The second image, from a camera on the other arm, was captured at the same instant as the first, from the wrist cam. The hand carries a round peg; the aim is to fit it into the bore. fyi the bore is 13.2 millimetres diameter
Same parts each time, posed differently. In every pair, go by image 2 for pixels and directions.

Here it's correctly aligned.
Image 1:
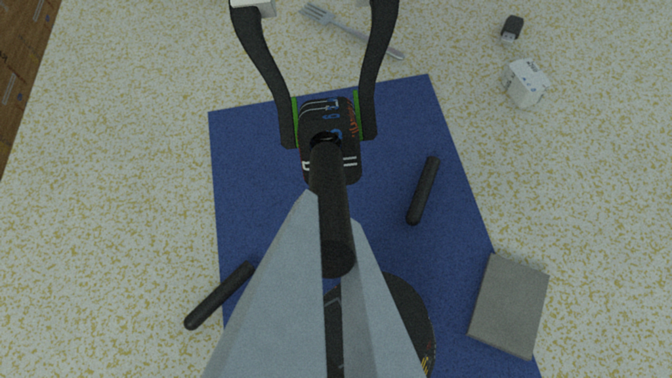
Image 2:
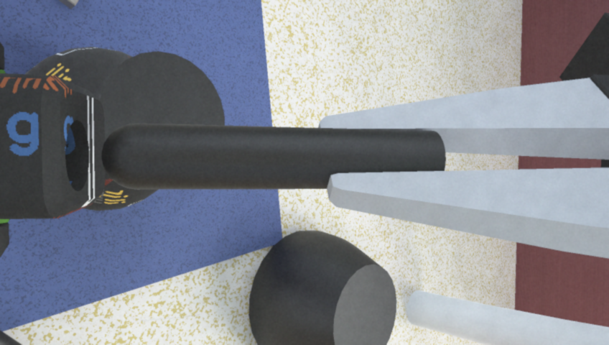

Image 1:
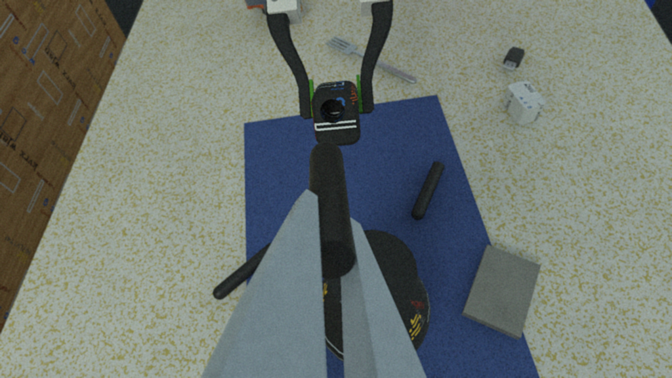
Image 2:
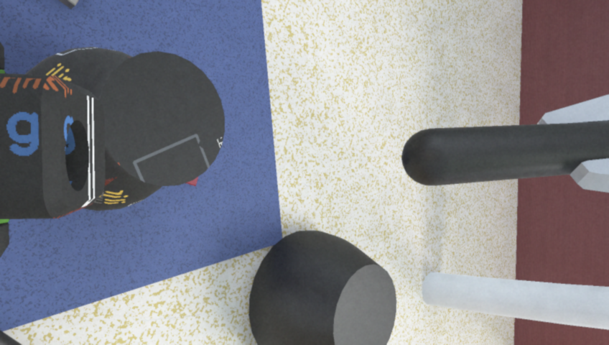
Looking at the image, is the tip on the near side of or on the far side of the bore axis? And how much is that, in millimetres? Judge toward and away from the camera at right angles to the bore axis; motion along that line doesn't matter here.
Far side, 0.2 mm
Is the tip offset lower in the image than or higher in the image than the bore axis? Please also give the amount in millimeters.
Higher, 0.2 mm
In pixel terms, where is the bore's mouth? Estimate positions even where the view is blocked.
[78, 155]
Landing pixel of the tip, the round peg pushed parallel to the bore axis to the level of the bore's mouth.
[78, 154]

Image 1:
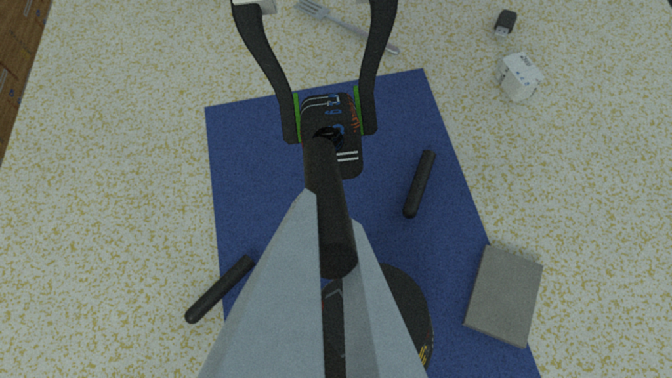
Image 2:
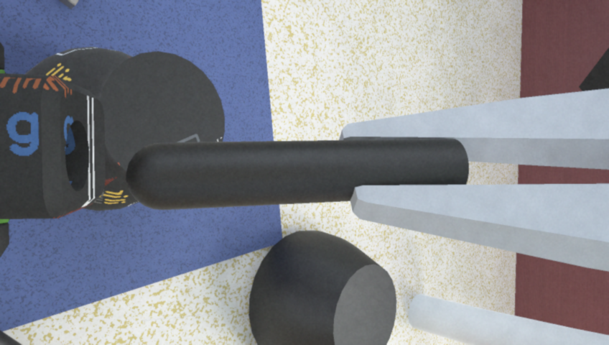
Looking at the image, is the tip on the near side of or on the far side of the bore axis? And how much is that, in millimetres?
Near side, 2.5 mm
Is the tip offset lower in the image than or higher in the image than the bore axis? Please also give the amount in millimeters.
Lower, 3.9 mm
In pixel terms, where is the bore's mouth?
[78, 155]
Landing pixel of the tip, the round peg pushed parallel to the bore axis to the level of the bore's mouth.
[73, 177]

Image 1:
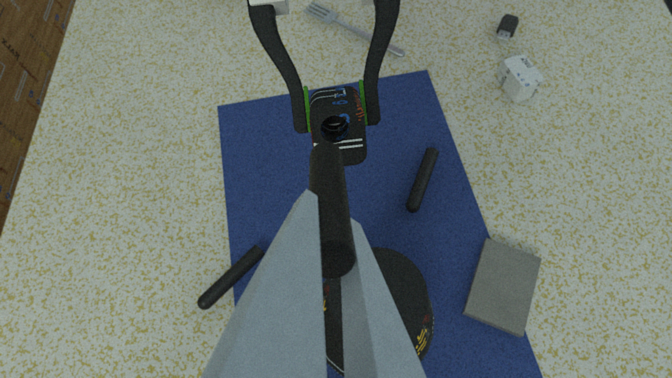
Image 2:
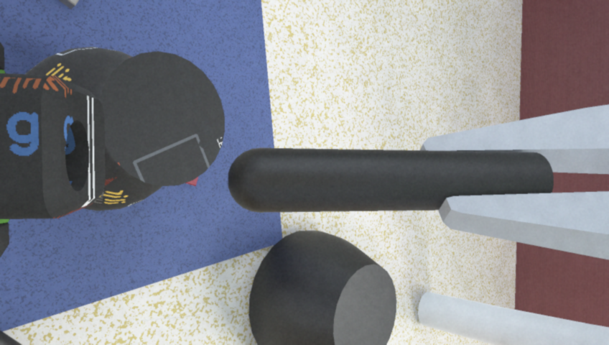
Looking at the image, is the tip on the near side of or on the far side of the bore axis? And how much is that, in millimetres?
Near side, 2.4 mm
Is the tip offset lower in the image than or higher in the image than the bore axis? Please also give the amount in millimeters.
Lower, 4.4 mm
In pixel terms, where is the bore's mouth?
[78, 155]
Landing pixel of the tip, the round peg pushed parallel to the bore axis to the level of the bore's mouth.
[73, 179]

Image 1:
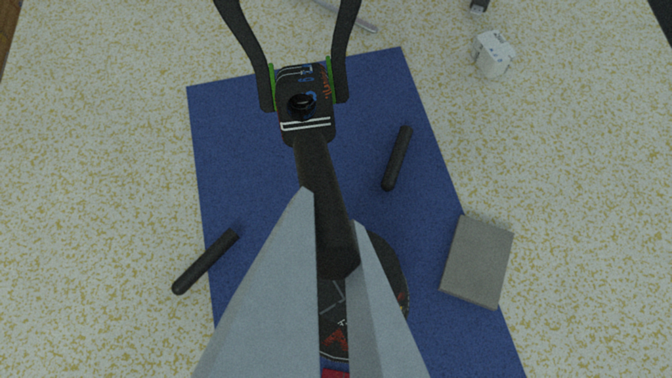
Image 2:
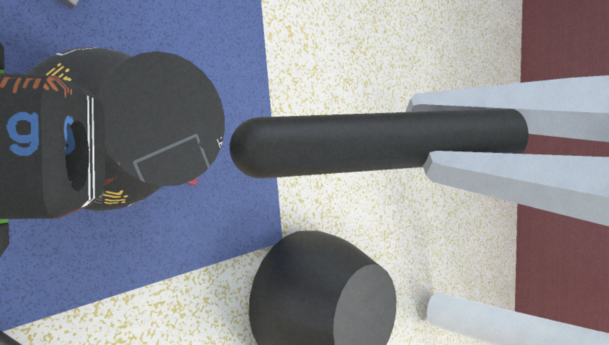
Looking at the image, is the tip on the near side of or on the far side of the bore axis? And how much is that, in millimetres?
Far side, 1.4 mm
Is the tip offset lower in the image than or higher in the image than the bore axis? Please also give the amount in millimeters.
Higher, 1.6 mm
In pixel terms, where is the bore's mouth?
[78, 155]
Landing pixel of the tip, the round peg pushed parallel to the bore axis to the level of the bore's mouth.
[80, 147]
